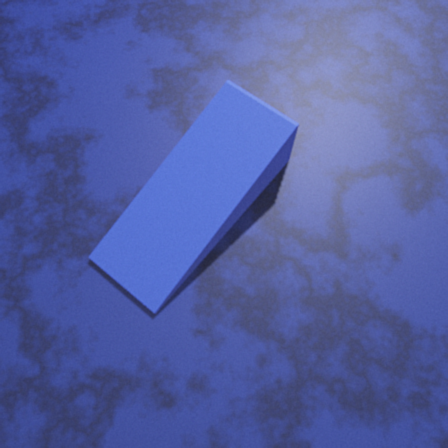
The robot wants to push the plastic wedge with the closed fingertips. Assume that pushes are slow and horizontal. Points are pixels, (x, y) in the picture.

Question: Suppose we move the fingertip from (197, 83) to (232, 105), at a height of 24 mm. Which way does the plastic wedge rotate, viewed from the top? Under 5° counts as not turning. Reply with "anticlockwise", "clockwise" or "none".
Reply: clockwise
